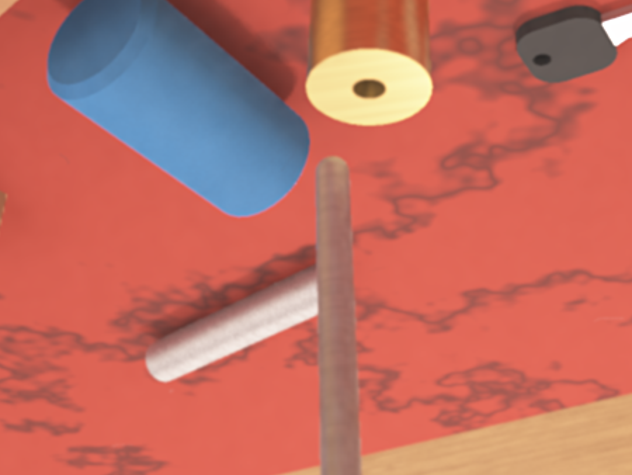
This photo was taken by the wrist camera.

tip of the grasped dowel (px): [332, 159]
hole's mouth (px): [369, 89]

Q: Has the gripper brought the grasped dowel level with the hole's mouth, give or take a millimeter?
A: no
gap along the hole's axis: 0.010 m
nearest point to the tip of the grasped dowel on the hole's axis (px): [368, 146]
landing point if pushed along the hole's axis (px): [333, 102]
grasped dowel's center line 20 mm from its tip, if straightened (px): [327, 296]

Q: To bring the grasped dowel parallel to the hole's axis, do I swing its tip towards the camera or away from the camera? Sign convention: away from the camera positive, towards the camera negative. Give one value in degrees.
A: -3

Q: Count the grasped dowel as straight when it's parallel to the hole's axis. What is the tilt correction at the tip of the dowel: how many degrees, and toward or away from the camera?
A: 3° toward the camera

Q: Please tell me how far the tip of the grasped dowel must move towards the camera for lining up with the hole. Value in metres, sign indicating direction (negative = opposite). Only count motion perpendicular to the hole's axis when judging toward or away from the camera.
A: 0.003

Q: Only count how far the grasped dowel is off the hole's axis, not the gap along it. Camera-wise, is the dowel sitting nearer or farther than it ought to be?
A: farther

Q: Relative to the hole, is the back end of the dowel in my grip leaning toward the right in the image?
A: Yes

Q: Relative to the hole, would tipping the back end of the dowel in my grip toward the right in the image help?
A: No
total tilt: 4 degrees
